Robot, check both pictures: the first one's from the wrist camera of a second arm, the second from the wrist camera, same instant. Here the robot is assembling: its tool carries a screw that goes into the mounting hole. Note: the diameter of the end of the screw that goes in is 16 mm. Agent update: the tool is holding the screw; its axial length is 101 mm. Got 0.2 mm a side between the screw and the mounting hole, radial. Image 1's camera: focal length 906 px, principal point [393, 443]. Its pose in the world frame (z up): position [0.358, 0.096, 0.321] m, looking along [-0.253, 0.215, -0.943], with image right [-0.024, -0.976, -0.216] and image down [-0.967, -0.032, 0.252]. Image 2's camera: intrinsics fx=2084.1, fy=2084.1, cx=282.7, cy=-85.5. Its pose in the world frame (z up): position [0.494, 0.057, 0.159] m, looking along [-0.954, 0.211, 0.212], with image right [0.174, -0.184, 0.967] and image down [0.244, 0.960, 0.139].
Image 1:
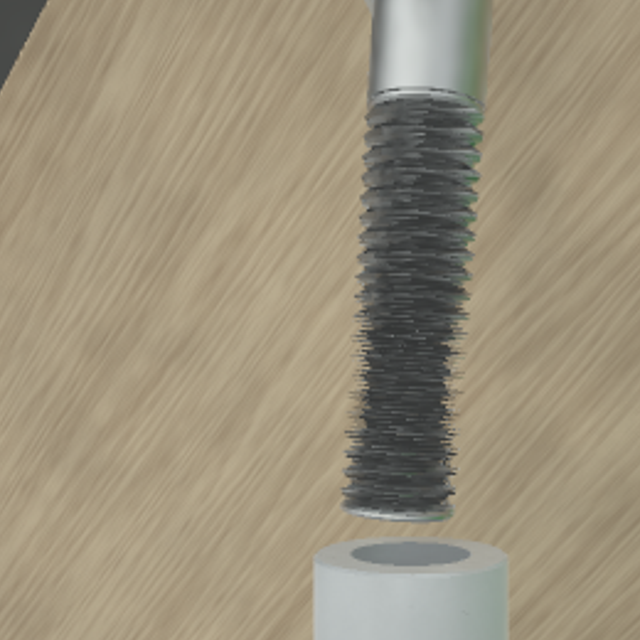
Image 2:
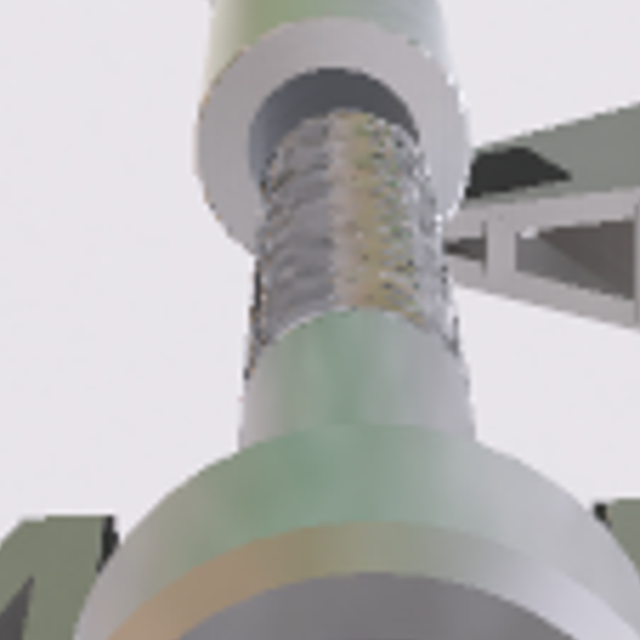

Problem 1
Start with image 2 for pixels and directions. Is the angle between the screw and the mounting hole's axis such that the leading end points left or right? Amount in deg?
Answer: 0°
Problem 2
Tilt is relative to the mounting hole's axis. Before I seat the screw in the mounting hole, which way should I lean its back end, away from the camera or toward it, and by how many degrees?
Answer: Away from the camera, by 4 degrees.
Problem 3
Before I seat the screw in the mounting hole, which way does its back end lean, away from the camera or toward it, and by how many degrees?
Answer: Toward the camera, by 4 degrees.
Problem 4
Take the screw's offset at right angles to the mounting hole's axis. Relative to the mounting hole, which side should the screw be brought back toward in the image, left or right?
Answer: Left
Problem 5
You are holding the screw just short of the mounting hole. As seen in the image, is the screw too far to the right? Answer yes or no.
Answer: Yes
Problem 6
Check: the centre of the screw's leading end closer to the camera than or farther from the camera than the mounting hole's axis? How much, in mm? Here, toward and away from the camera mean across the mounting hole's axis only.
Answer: 2 mm farther
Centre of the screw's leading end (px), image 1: [397, 513]
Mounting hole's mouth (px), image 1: [410, 553]
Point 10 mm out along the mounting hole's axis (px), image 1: [410, 479]
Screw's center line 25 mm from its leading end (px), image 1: [410, 326]
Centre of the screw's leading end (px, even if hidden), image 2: [345, 190]
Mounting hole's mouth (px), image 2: [333, 150]
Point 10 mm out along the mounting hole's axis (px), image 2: [335, 188]
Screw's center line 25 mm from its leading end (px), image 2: [349, 281]
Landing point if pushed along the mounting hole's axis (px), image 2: [344, 169]
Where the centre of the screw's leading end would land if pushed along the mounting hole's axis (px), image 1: [397, 554]
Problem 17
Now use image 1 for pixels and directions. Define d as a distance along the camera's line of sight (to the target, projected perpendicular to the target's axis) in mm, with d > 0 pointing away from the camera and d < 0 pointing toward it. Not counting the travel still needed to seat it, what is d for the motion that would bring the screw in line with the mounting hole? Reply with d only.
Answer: 1
